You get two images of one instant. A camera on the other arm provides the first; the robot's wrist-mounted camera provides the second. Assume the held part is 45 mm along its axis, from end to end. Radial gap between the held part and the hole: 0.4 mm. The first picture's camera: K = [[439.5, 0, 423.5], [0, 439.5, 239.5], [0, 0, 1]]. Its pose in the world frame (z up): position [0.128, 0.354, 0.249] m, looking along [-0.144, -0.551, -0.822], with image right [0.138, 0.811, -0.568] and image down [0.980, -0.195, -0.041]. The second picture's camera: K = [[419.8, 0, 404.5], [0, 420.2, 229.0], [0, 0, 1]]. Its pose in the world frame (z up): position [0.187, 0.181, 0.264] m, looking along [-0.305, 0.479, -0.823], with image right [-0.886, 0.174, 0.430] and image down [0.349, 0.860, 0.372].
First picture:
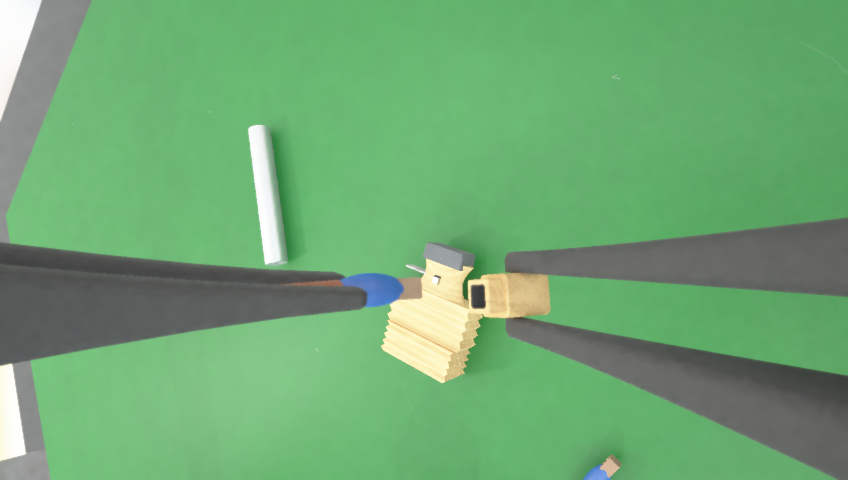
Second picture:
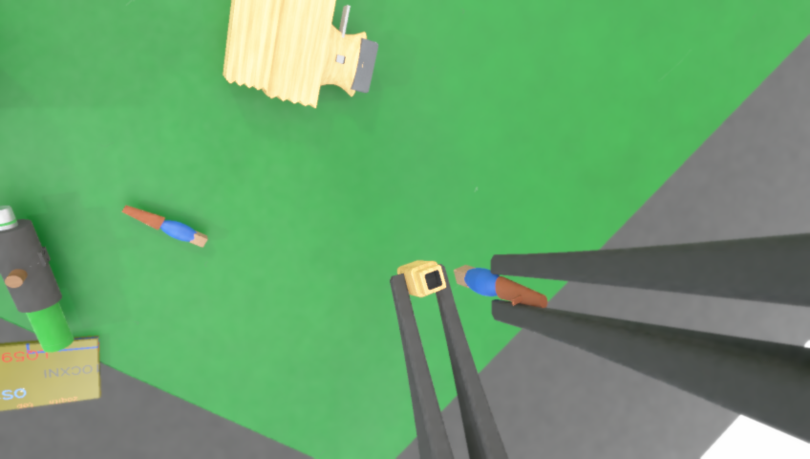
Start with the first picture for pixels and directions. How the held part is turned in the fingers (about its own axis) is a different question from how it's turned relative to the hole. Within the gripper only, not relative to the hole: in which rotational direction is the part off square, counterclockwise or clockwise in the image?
Counterclockwise

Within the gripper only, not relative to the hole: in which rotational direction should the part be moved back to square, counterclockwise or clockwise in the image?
Clockwise

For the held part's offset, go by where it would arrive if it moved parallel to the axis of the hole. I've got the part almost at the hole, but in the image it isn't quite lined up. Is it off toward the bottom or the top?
top

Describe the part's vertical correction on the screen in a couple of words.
Move it down

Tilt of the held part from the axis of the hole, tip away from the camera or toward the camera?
away

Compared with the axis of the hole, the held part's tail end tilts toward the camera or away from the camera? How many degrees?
8° toward

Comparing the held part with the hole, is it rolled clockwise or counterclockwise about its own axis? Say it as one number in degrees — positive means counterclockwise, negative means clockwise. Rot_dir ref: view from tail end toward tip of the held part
+2

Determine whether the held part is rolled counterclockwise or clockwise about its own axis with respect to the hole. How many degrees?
2° counterclockwise

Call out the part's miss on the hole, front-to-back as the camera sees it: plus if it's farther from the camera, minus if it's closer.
+2.7 mm

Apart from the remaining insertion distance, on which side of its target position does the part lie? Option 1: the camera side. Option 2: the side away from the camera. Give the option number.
2
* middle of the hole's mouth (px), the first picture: [477, 296]
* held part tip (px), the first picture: [415, 288]
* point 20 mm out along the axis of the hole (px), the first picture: [421, 299]
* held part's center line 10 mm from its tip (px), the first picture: [387, 289]
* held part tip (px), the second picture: [461, 274]
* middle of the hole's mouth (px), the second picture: [433, 279]
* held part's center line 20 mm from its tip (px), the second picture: [492, 284]
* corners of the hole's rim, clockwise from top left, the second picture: [424, 274], [438, 270], [442, 284], [428, 290]
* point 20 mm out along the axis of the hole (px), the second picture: [456, 283]
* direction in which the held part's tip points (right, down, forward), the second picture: [-0.42, -0.08, 0.90]
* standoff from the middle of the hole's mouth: 20.2 mm
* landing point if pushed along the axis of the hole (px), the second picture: [438, 271]
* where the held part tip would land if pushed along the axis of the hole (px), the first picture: [472, 286]

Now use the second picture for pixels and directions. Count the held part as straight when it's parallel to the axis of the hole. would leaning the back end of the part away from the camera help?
no

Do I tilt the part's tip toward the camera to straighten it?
No.
